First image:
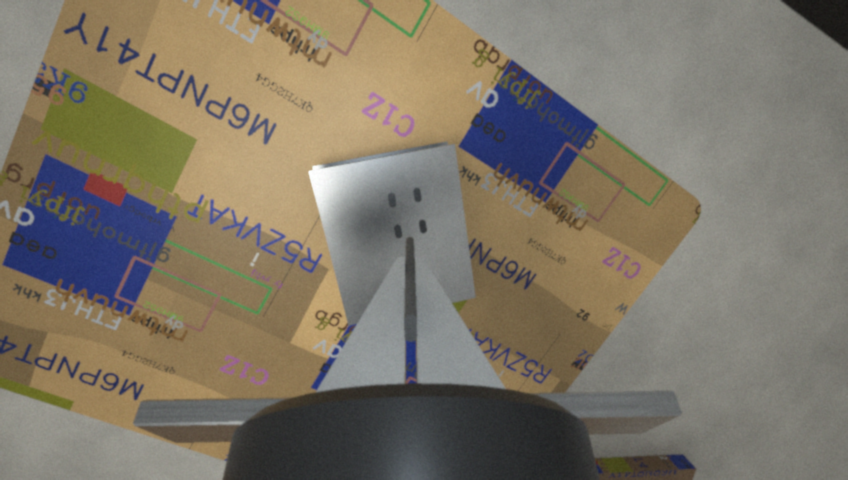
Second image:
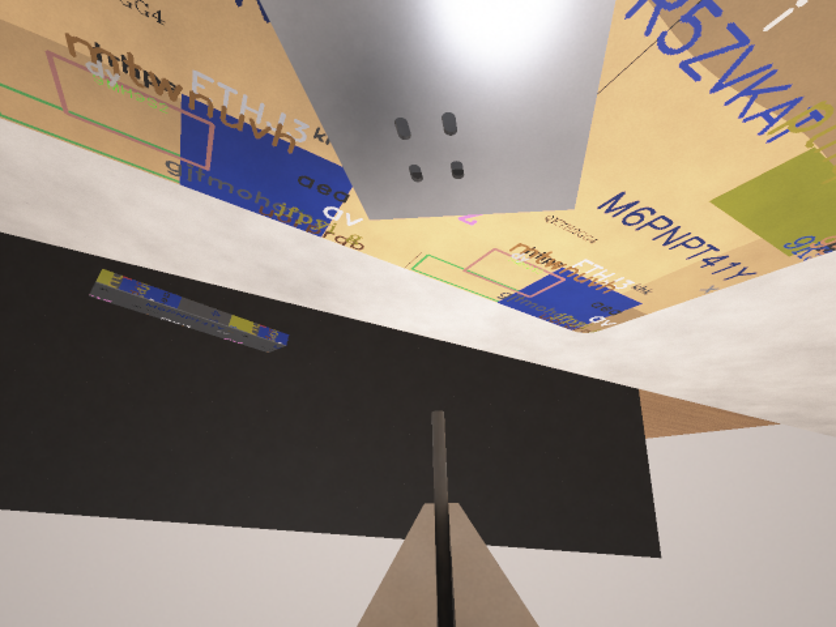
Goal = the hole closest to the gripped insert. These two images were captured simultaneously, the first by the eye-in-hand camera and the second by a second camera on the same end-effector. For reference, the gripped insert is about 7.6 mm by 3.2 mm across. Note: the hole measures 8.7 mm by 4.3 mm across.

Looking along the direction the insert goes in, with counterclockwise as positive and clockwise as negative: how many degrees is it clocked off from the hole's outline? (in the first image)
-9°
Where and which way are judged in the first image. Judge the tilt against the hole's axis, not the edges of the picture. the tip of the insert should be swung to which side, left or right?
left
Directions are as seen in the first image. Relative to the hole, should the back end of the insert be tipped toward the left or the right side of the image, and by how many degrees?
Toward the right side, 7 degrees
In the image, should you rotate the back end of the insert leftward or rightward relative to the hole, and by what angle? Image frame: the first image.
Rightward, 7°
